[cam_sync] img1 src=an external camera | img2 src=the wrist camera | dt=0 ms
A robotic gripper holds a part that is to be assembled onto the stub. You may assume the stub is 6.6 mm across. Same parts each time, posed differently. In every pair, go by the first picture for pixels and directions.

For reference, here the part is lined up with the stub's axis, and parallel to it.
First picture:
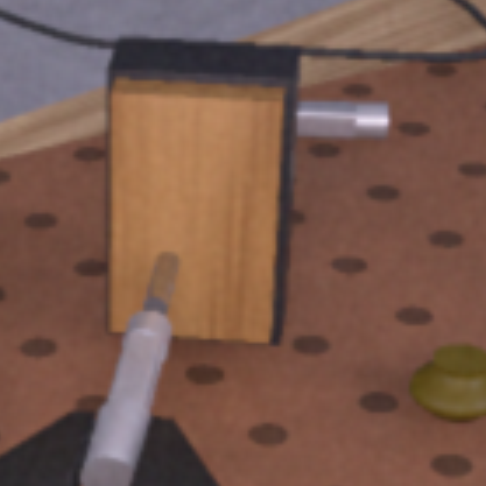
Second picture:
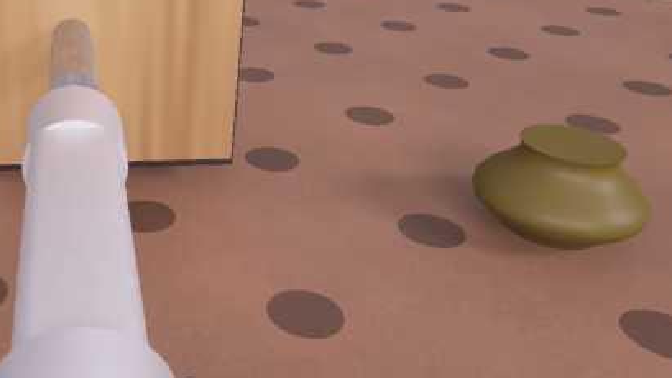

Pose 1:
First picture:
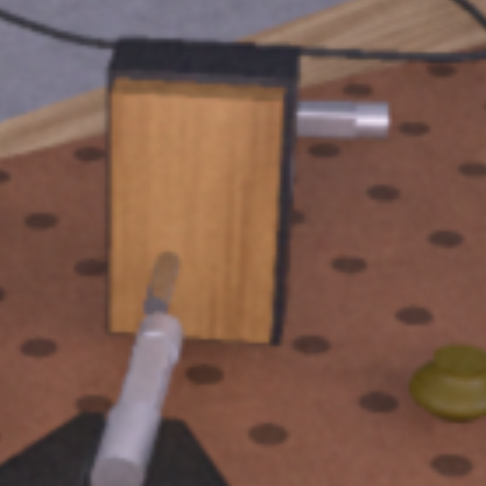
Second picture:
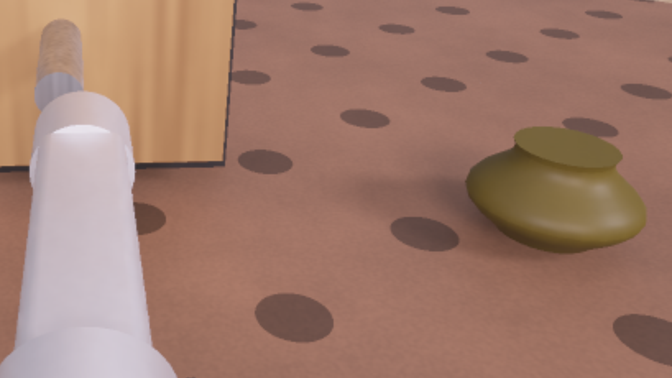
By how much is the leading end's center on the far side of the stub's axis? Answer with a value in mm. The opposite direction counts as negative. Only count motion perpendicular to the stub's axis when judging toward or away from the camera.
0
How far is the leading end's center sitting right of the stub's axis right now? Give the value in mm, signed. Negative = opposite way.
3
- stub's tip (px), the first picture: (155, 308)

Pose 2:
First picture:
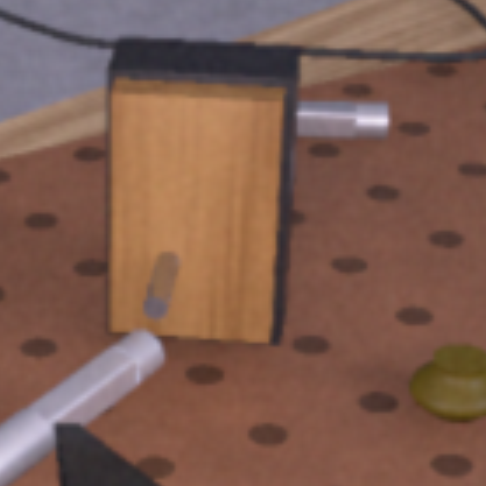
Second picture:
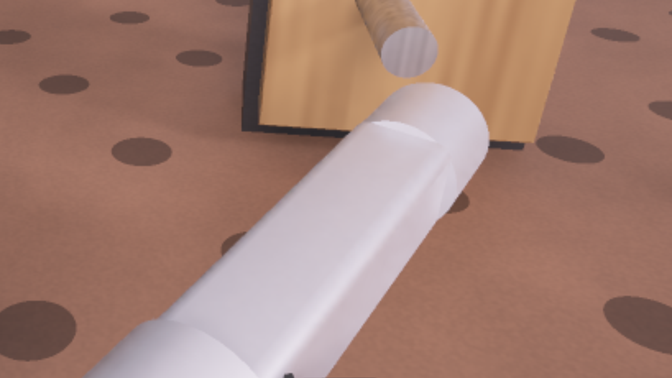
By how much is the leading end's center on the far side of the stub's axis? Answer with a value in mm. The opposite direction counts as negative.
3
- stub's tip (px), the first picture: (155, 308)

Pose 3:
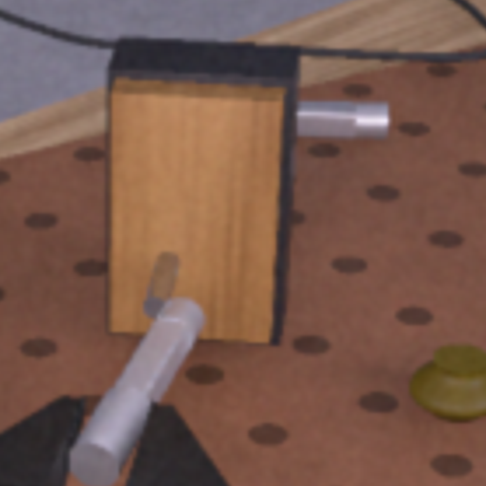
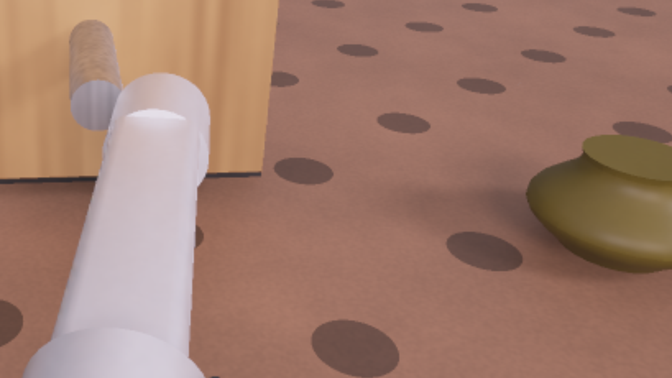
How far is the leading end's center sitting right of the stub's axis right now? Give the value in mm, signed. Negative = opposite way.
8
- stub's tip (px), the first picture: (155, 308)

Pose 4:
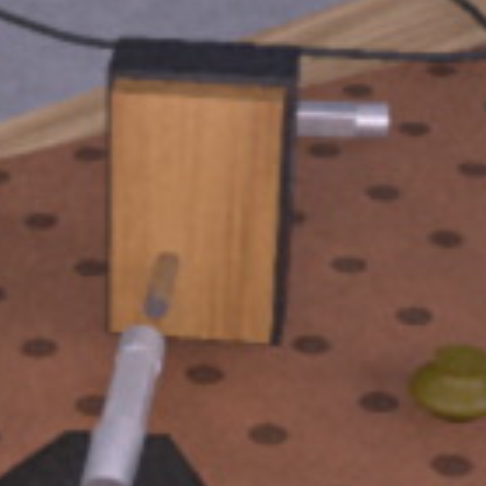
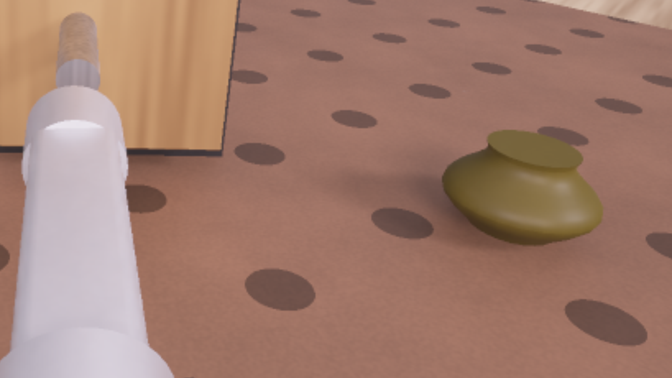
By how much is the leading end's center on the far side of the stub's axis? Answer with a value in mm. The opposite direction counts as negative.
-2
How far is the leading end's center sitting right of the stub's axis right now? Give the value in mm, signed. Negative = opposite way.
-1
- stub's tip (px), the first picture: (155, 308)

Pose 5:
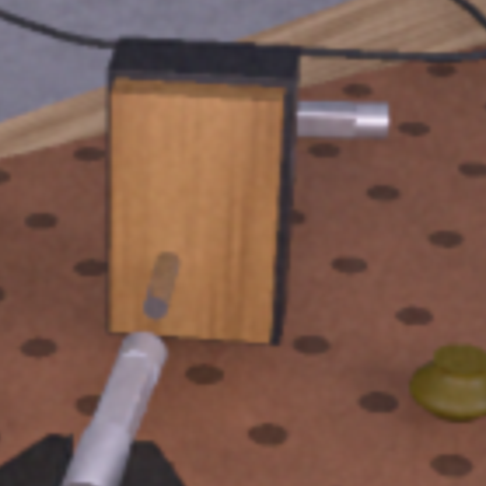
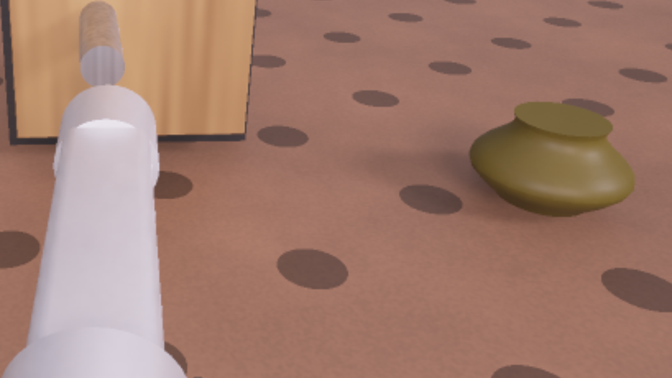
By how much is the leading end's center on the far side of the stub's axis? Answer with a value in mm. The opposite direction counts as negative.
0
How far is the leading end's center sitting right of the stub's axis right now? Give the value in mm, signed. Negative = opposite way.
0
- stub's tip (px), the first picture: (155, 308)
